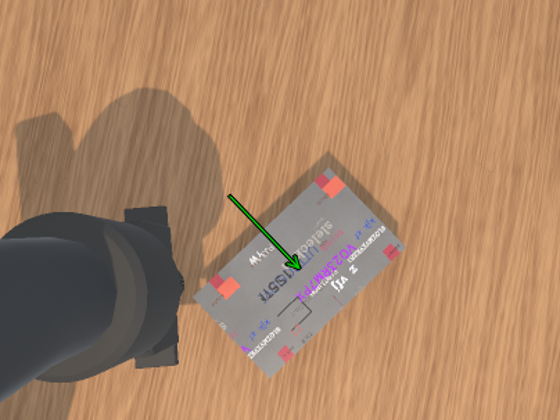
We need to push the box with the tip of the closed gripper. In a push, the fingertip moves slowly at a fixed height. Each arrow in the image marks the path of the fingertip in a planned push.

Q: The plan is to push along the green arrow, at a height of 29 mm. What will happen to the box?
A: It slides along with almost no turn.
